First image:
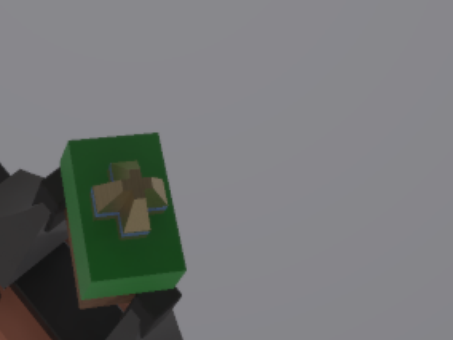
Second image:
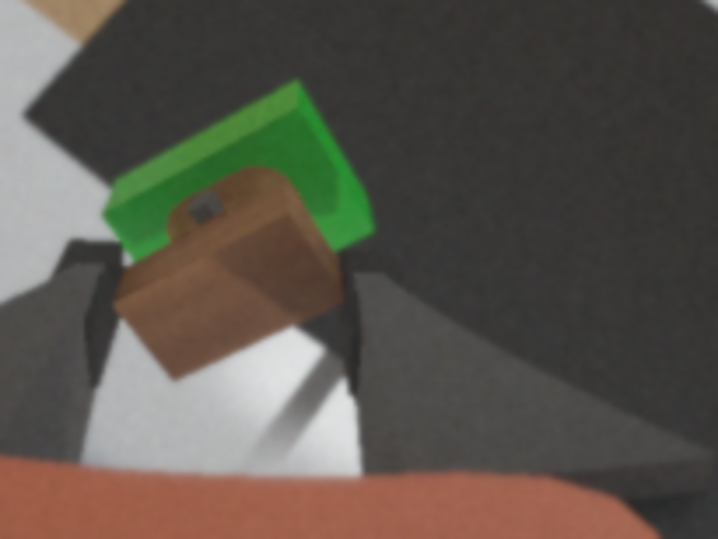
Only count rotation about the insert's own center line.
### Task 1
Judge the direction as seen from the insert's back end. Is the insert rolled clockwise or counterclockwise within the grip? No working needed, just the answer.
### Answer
Counterclockwise
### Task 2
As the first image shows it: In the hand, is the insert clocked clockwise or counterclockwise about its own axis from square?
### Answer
Clockwise
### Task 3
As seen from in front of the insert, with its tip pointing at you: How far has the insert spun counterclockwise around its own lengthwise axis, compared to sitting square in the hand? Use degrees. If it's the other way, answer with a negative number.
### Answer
-32
